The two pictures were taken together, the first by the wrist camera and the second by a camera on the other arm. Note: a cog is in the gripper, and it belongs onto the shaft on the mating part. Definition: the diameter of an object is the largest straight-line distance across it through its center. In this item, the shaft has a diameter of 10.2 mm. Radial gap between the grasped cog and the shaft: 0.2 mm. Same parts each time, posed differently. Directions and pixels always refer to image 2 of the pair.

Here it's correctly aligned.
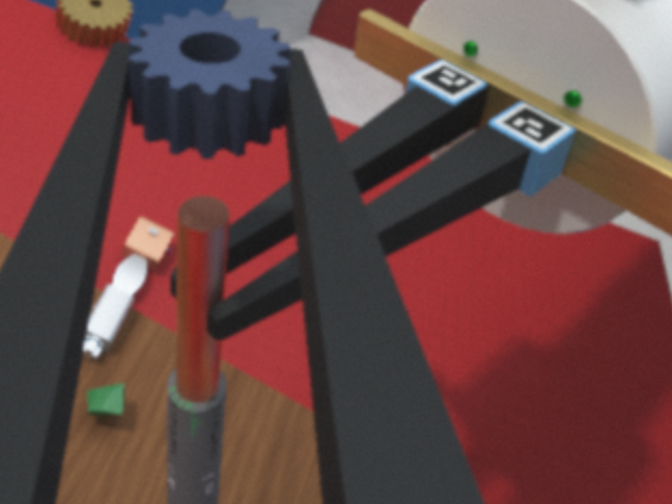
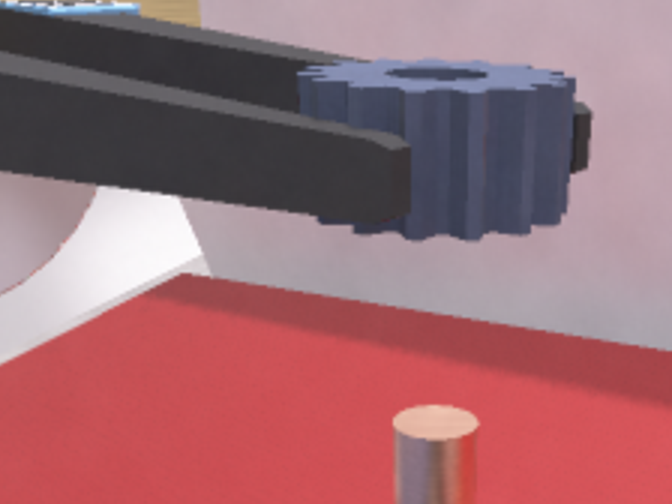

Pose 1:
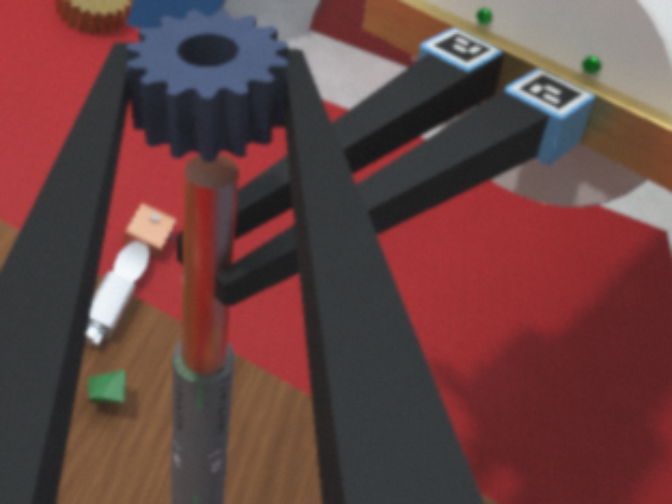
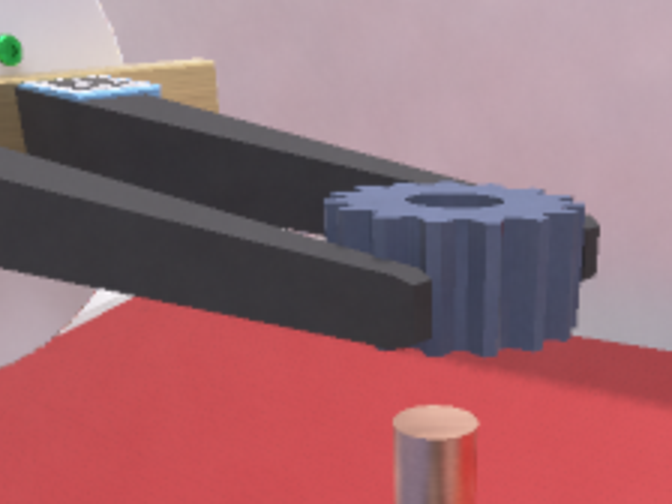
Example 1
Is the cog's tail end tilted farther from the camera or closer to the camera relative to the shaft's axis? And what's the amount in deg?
Farther, 3°
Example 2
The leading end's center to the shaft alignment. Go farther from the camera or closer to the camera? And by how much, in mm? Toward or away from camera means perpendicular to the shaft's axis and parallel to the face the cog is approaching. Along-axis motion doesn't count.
Farther, 0.3 mm
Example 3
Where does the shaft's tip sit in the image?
(435, 421)

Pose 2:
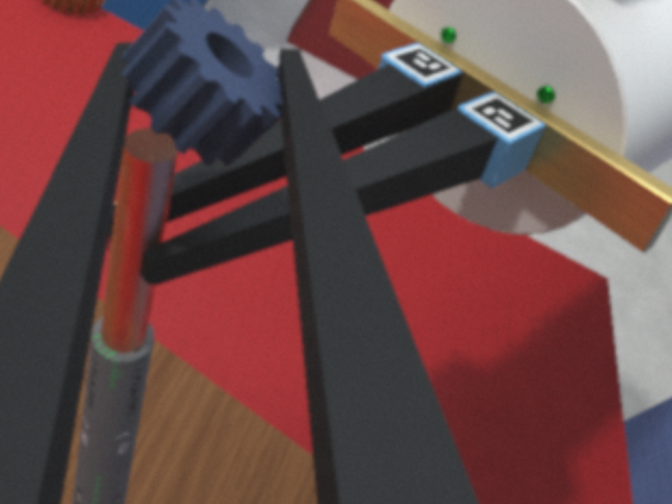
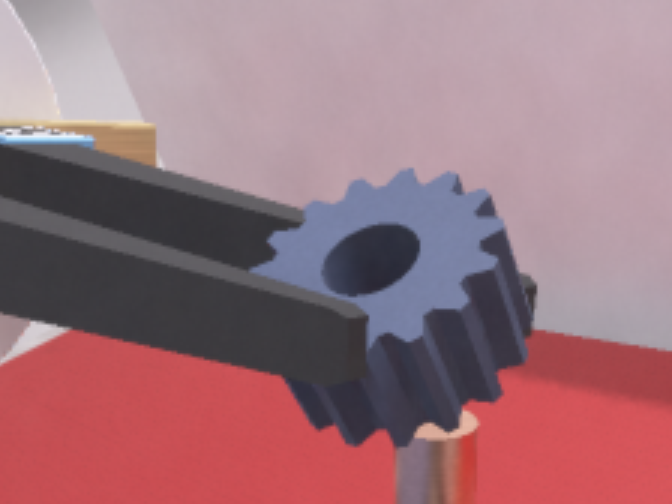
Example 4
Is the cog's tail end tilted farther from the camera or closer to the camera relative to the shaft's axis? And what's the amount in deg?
Closer, 24°
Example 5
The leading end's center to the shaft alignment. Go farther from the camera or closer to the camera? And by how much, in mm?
Farther, 3.6 mm
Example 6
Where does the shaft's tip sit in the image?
(435, 421)

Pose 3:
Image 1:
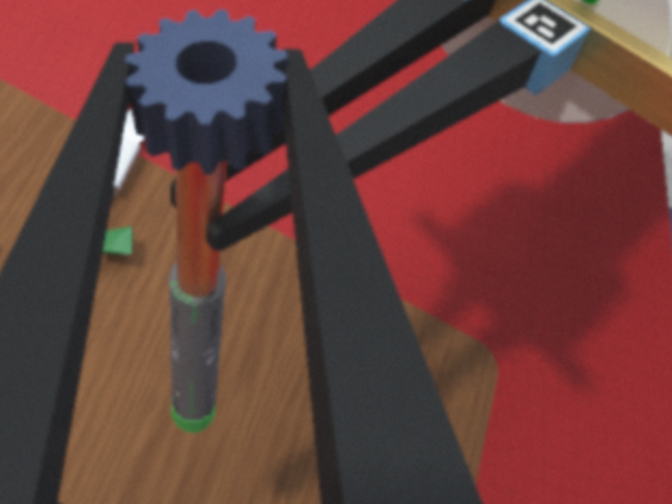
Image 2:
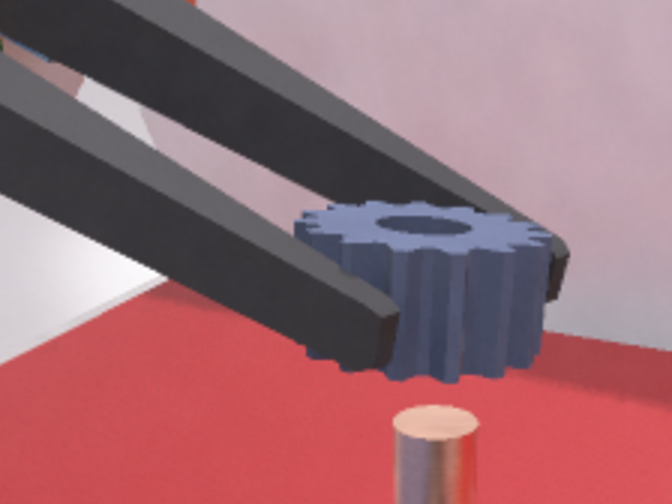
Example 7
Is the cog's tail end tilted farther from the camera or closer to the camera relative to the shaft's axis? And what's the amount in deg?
Farther, 3°
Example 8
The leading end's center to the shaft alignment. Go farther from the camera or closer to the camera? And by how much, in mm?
Closer, 0.1 mm
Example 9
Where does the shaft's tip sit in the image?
(435, 421)

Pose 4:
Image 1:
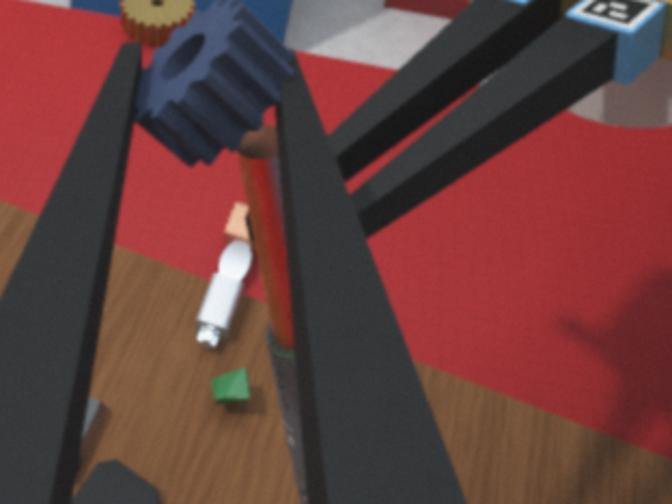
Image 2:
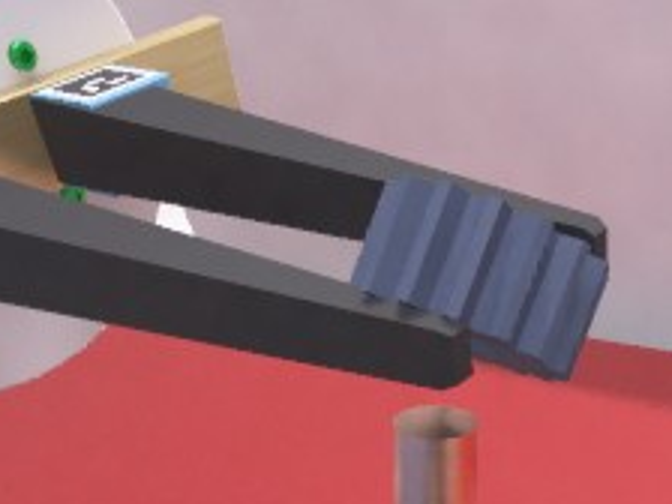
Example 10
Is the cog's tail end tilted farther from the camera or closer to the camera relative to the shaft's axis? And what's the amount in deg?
Farther, 26°
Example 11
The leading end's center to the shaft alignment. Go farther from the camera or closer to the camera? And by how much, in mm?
Closer, 2.9 mm
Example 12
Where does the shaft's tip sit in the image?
(435, 421)
